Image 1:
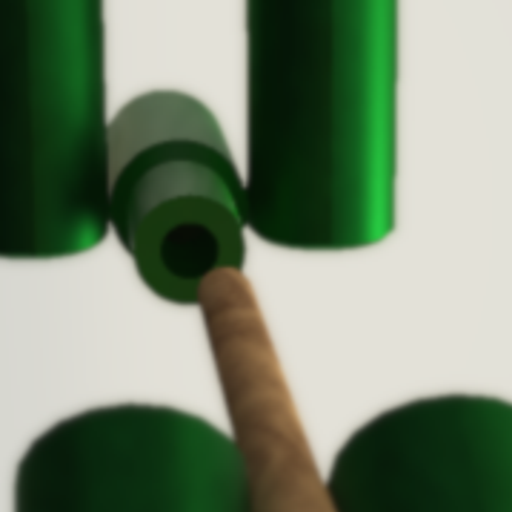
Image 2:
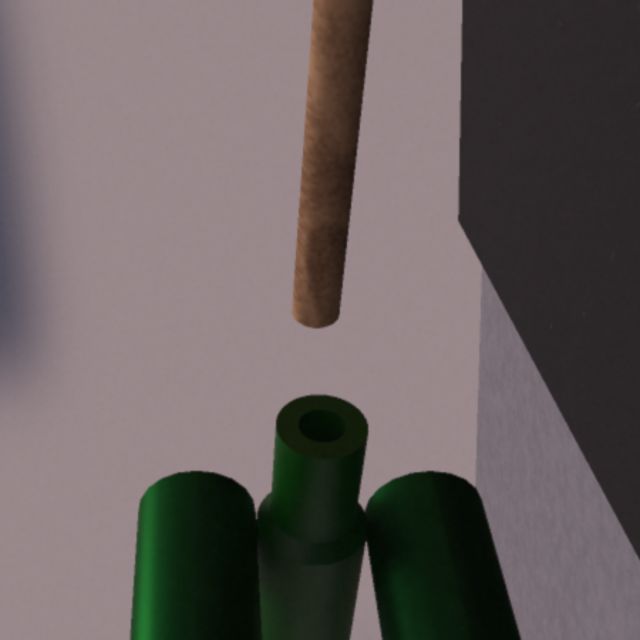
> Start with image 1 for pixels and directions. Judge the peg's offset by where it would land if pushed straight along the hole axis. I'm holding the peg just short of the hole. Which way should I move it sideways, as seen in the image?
Left.
